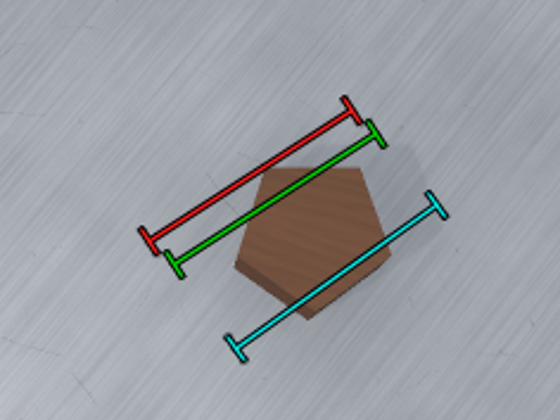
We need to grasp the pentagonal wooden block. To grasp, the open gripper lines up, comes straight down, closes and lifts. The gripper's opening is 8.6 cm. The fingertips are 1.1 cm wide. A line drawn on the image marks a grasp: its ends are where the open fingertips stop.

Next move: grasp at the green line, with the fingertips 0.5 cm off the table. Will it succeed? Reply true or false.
false
